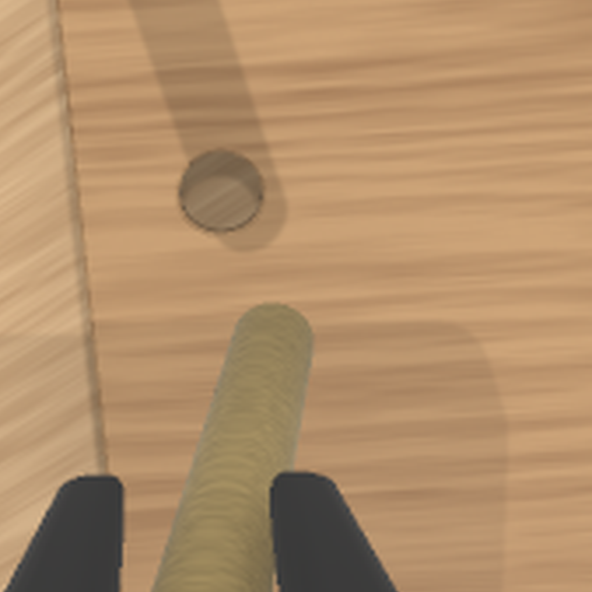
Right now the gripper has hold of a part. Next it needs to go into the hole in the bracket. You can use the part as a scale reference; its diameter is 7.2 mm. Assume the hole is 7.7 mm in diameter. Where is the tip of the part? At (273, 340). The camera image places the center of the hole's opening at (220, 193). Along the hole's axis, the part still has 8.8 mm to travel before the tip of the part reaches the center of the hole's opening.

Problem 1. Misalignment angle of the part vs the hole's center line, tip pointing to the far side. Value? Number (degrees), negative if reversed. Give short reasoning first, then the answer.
Tip at (273, 340)
30 mm back along its center line: (238, 486)
If it were straight, that would be at (280, 485)
The difference has a component of 2.0 px to the far side
At about 13.2 px/mm, that's 2.0 / 13.2 = 0.2 mm
Its tail end leans asin(0.2 / 30) = 0° that way
Answer: 0
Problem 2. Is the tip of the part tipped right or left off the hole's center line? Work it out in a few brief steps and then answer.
Tip at (273, 340)
30 mm back along its center line: (238, 486)
If it were straight, that would be at (280, 485)
The difference has a component of 42.5 px left
At about 14.3 px/mm, that's 42.5 / 14.3 = 3.0 mm
Its tail end leans asin(3.0 / 30) = 6° that way, so its tip points right
Answer: right
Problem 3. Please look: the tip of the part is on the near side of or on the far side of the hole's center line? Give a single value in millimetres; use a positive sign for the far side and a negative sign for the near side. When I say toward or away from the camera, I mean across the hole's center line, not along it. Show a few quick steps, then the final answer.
Tip at (273, 340), hole at (220, 193)
Gap along the axis ≈ 8.8 mm
Pushed straight in, it lands at (272, 307)
Its miss has a component of 114.1 px to the far side
Scale that way ≈ 10.34 px/mm
Offset = 114.1 / 10.34 = 11.0 mm
Answer: 11.0
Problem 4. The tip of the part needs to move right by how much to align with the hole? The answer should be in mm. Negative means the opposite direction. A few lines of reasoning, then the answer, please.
Tip at (273, 340), hole at (220, 193)
Gap along the axis ≈ 8.8 mm
Pushed straight in, it lands at (272, 307)
Its miss has a component of 51.4 px right
Scale that way ≈ 10.8 px/mm
Offset = 51.4 / 10.8 = 4.8 mm
Answer: -4.8
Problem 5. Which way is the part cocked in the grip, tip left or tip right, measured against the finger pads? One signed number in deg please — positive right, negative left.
8
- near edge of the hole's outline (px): (220, 153)
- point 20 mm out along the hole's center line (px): (216, 256)
